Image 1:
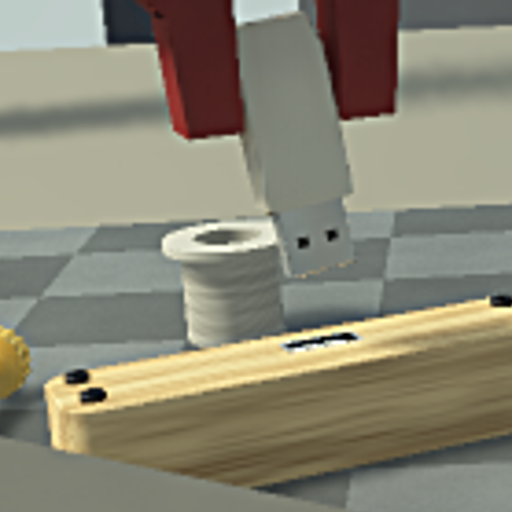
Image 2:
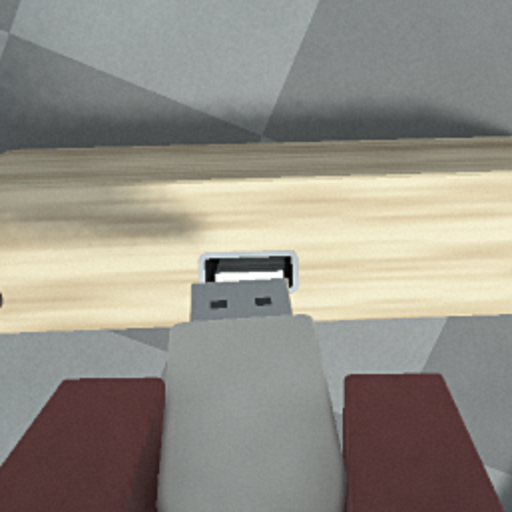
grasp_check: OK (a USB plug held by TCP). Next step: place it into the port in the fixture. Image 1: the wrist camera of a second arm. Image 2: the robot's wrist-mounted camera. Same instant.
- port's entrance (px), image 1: (321, 341)
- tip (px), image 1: (320, 268)
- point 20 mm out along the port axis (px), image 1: (312, 233)
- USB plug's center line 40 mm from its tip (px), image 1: (270, 43)
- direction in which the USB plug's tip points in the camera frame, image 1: [0.20, 0.95, 0.23]
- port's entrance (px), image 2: (248, 273)
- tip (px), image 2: (239, 295)
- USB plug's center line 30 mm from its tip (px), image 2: (250, 458)
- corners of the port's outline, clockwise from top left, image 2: (204, 258), (292, 255), (293, 287), (206, 290)
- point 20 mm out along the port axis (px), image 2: (236, 341)
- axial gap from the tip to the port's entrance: 14.4 mm
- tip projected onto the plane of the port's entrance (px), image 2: (248, 251)
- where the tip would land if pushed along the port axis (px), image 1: (327, 346)
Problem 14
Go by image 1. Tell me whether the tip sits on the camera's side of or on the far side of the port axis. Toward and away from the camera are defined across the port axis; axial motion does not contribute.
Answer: camera's side
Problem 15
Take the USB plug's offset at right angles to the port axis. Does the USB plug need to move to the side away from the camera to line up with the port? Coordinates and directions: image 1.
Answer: Yes
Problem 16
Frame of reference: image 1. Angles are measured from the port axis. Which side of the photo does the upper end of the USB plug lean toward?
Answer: The left.
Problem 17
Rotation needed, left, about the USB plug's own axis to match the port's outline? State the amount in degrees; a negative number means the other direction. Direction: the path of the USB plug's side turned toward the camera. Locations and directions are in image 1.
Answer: -2
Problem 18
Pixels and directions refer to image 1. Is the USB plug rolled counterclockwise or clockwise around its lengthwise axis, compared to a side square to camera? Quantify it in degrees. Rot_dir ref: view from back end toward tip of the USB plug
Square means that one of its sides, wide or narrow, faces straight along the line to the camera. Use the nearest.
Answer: counterclockwise, 15°
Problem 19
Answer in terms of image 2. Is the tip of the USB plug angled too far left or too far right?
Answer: Too far left
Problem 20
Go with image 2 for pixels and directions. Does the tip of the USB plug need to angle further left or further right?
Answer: Further right
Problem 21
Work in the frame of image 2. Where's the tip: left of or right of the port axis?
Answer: left
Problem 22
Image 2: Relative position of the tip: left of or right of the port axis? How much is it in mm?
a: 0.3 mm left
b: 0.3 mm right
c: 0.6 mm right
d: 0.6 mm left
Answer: d
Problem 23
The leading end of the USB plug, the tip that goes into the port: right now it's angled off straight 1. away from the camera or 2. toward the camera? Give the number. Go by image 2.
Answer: 2
